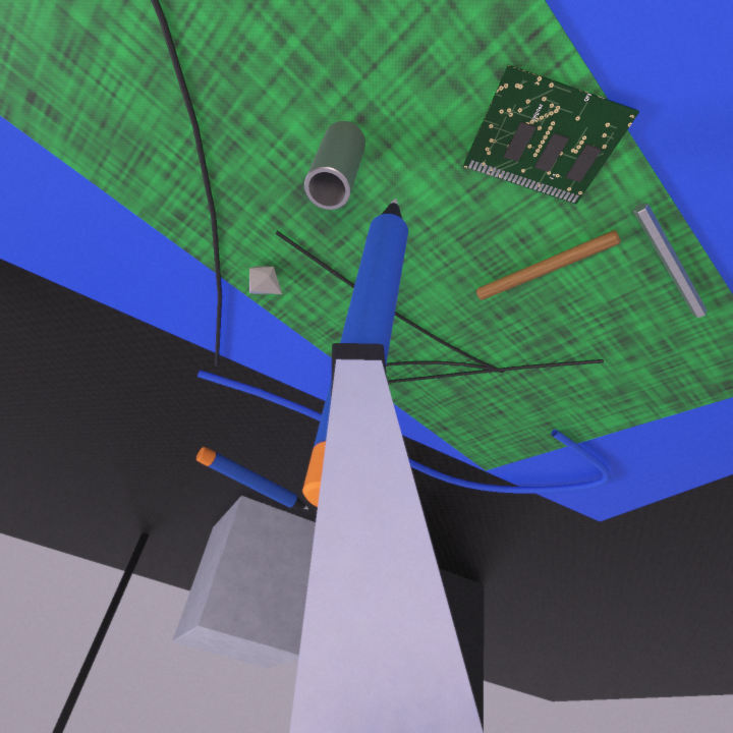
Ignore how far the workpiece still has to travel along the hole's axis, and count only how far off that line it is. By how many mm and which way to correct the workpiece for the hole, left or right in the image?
26.2 mm left

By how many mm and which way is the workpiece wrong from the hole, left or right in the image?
26.2 mm right
